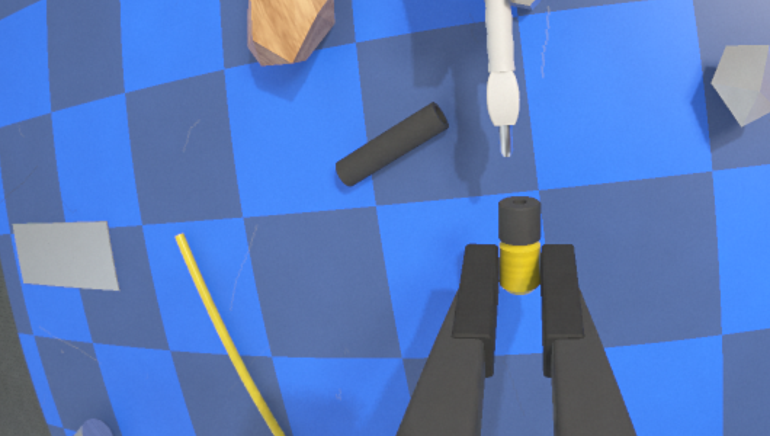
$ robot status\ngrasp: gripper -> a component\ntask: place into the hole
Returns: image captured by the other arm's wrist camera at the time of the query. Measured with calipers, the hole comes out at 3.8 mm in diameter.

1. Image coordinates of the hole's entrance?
[519, 201]
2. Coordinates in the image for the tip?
[506, 156]
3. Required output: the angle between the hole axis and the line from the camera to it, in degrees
72
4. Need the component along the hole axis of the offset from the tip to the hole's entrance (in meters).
0.0082
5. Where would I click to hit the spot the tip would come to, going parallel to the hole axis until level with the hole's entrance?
[507, 186]
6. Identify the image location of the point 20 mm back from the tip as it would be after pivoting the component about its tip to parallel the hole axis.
[506, 81]
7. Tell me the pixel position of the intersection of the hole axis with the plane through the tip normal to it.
[519, 169]
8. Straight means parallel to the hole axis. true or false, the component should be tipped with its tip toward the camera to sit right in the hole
false
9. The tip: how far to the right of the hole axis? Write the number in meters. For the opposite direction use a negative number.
-0.0032
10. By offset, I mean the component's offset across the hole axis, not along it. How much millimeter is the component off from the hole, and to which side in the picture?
3.2 mm to the left
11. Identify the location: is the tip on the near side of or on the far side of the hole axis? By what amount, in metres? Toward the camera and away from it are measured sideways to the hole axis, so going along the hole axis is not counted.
0.0138 m to the far side
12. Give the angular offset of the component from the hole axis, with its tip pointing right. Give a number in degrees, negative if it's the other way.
3
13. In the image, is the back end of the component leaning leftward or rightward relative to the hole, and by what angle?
Leftward, 3°
